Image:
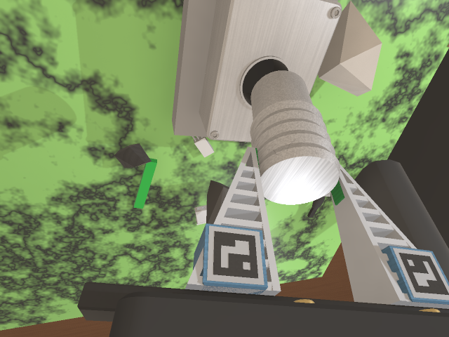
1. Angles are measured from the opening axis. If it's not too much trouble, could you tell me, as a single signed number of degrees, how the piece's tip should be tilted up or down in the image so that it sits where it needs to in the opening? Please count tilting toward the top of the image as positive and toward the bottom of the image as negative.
-12°
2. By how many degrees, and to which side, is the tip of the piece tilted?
13° to the right
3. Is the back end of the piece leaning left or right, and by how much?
Left, 13°
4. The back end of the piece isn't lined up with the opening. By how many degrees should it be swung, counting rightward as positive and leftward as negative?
+13°
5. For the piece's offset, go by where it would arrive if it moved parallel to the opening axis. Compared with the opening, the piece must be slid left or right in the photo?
Right
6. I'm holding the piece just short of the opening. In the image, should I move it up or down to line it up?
down
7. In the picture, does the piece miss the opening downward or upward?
It misses upward in the picture.
